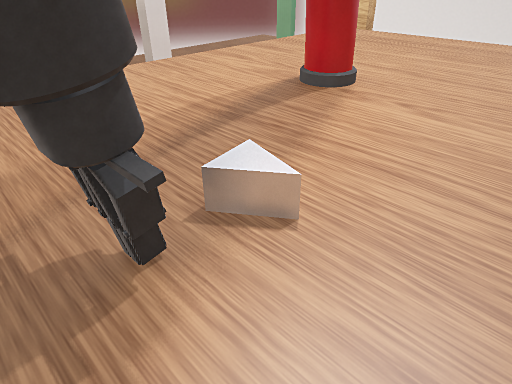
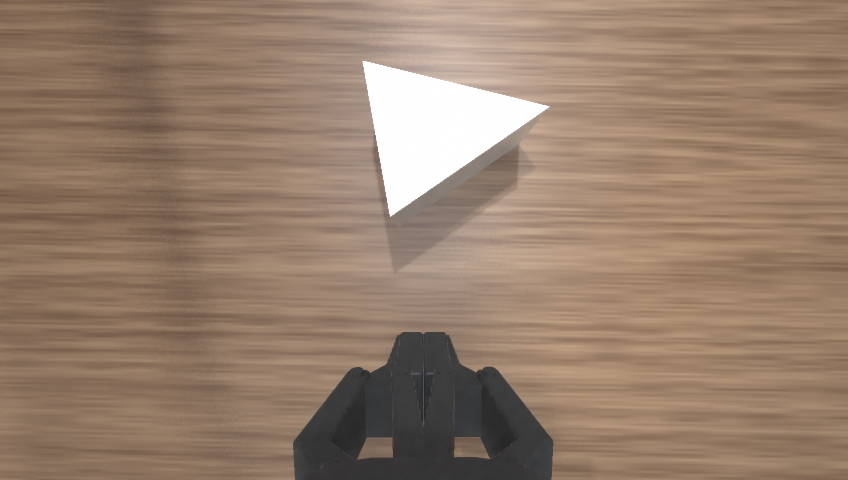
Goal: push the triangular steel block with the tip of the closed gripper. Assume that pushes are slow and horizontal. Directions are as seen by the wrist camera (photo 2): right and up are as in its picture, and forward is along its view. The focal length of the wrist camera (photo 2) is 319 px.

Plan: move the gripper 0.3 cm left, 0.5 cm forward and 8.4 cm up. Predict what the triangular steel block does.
It slides, and turns clockwise by about 40° (seen from above).

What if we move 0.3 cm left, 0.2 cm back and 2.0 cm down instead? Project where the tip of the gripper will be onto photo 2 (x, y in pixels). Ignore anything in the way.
[416, 401]

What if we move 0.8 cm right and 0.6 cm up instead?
[440, 340]
